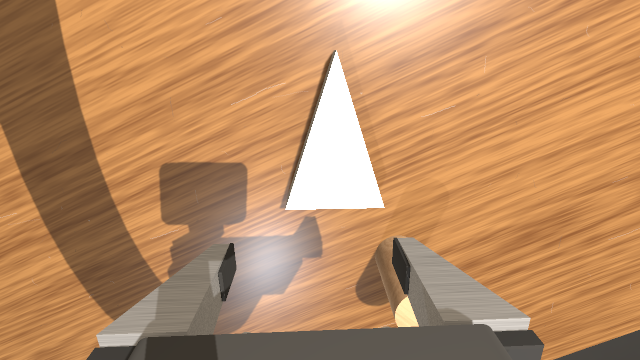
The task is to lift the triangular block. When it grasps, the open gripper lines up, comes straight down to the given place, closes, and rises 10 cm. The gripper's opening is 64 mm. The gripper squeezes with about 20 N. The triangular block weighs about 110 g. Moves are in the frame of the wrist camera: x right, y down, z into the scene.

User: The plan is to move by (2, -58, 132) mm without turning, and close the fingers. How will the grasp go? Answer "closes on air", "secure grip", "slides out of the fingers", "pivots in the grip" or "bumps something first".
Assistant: bumps something first
